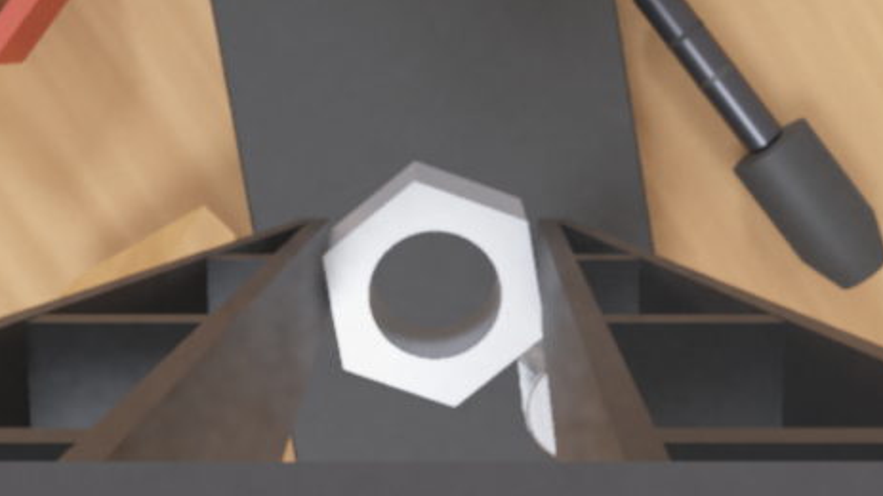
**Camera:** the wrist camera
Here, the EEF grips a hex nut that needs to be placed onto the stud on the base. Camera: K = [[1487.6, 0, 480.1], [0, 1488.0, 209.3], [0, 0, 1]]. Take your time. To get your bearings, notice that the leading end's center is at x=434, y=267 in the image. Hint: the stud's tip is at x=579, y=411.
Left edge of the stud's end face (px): x=526, y=411
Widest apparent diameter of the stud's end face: 105 px
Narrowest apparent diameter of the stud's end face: 102 px
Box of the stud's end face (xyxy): [526, 359, 631, 462]
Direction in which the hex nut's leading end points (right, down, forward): [-0.04, -0.22, 0.97]
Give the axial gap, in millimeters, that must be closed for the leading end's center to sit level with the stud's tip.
Hard to tell from nearly end-on: probably 0 to 16 mm. A side view would settle it.
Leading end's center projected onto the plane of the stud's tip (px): x=437, y=252
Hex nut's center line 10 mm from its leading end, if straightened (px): x=430, y=283
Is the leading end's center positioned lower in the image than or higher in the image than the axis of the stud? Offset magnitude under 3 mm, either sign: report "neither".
Higher
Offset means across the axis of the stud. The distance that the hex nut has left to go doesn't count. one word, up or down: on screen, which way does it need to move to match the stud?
down
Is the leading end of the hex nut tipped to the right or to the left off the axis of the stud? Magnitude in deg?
Left, 2°
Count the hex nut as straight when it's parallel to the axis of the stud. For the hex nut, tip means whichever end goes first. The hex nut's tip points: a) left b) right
a
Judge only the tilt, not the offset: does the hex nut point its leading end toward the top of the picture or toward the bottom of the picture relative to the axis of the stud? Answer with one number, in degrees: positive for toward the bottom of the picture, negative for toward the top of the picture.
-7
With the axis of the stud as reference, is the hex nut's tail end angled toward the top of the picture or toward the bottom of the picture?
Down
